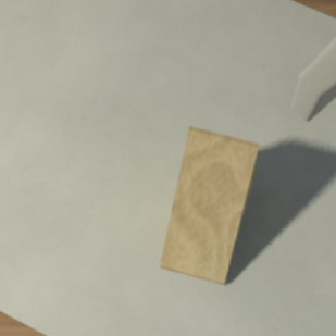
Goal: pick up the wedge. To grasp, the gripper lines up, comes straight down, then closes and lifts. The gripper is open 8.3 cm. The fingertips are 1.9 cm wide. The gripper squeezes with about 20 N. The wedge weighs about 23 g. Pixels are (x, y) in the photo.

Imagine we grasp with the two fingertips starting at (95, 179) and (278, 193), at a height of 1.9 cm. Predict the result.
It's held firmly, and lifts cleanly.
